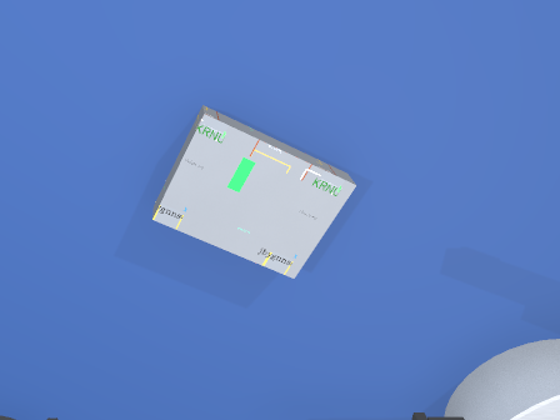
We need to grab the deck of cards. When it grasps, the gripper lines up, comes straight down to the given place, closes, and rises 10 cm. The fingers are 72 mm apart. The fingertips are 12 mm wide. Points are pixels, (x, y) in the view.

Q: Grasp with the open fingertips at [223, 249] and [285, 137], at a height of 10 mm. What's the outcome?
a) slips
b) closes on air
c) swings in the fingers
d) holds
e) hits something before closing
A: d
